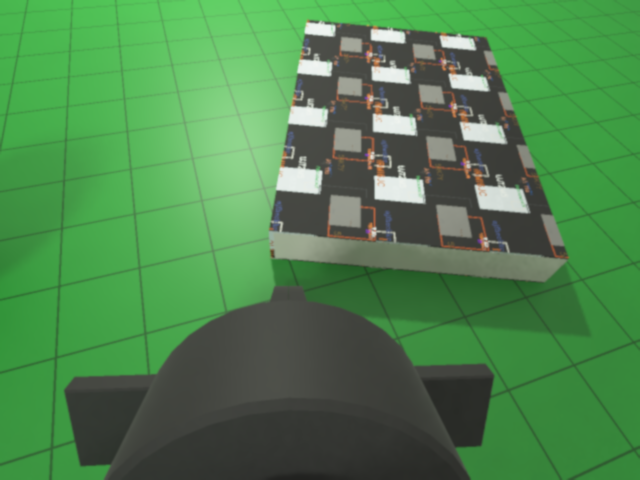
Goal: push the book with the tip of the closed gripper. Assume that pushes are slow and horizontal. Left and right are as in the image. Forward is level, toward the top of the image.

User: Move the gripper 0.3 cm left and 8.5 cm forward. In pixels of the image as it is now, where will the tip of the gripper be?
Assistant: (289, 160)

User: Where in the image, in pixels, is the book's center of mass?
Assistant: (401, 124)

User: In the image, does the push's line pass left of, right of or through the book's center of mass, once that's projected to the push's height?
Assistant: Left of it

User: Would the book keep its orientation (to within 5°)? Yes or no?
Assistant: No
